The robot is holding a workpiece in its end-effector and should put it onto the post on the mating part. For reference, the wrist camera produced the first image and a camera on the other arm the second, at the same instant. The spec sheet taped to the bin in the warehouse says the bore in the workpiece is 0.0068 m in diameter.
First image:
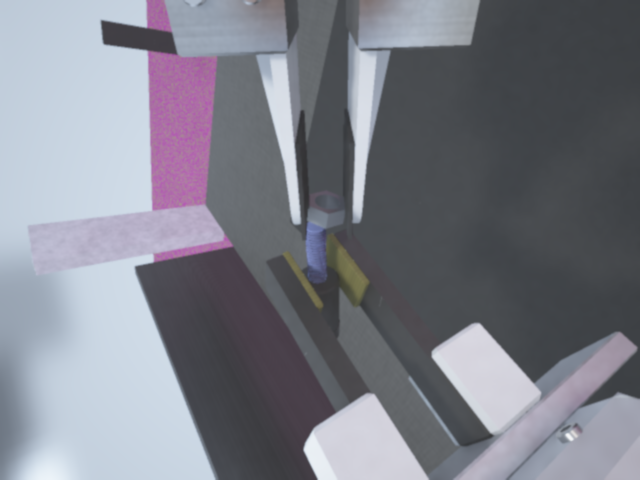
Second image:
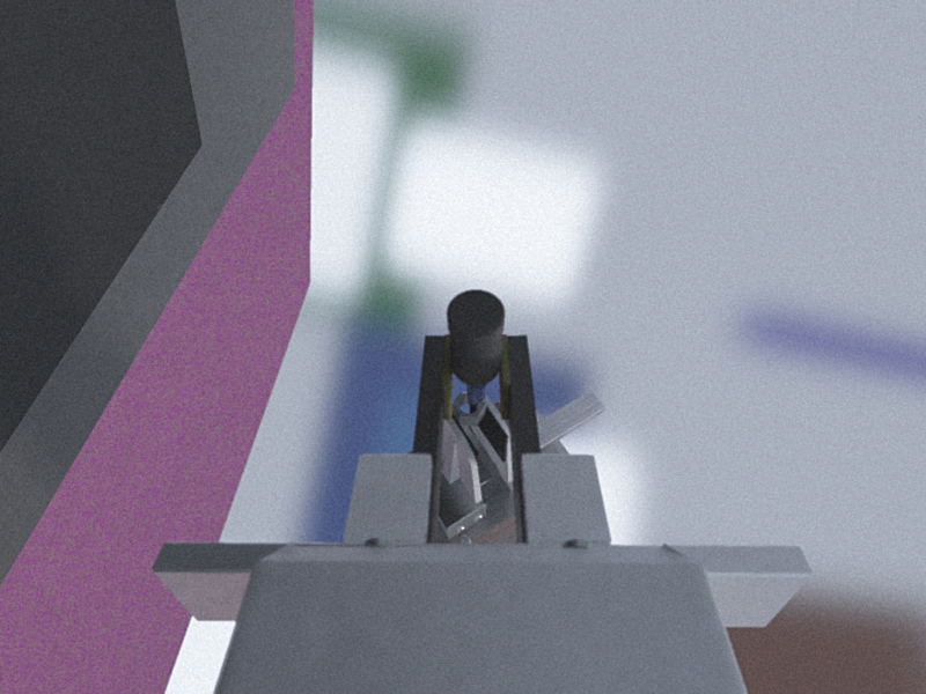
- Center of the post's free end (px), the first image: [315, 225]
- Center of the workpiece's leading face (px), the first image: [324, 217]
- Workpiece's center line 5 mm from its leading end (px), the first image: [327, 202]
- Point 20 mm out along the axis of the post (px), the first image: [312, 159]
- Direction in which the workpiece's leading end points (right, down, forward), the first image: [-0.13, 0.76, 0.64]
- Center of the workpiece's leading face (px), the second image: [469, 404]
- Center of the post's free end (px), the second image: [476, 395]
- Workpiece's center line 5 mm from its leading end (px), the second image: [467, 412]
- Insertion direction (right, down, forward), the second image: [-0.02, -0.52, -0.85]
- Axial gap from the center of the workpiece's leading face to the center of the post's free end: 3 mm
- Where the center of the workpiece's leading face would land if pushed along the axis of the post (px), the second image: [469, 400]
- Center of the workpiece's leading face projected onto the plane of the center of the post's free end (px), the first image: [324, 225]
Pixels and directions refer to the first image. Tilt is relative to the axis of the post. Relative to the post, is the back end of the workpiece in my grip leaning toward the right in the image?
Yes
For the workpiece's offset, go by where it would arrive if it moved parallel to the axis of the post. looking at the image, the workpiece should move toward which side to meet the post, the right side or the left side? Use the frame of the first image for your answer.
the left side
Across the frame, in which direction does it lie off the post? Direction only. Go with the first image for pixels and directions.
right
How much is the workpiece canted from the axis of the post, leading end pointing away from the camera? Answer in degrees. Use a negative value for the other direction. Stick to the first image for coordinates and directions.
4
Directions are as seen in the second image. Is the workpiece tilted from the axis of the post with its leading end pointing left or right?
Right
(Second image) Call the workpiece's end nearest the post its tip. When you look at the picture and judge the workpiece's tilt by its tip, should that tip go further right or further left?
The tip should go further left.
